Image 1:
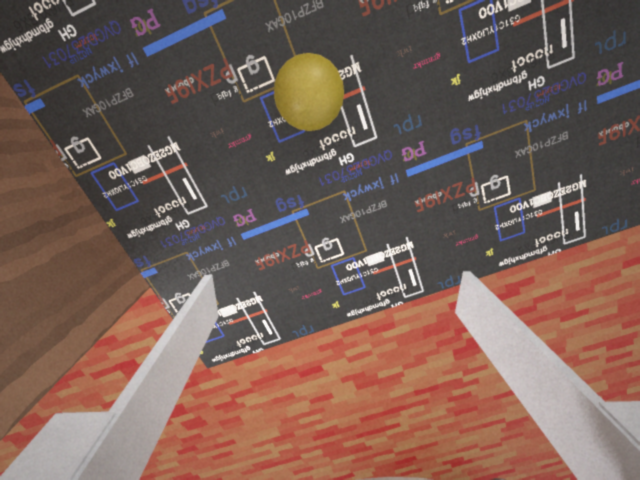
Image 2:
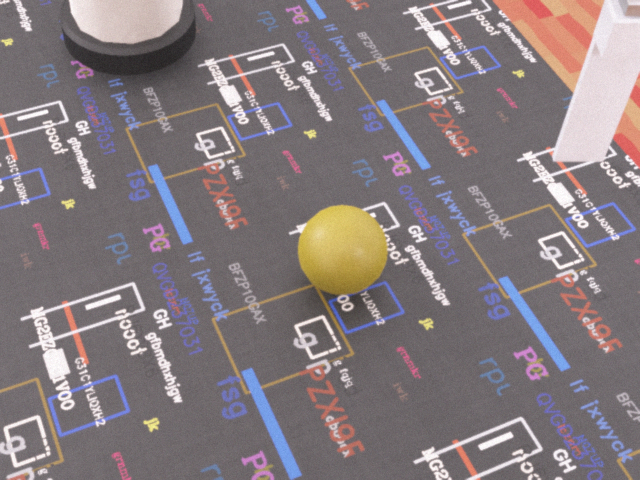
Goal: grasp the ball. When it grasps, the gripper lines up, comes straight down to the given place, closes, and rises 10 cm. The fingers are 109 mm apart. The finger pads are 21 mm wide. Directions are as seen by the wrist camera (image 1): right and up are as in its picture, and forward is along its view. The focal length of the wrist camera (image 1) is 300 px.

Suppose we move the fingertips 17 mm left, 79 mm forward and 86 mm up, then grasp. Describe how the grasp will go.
The fingers miss it, and close on air.
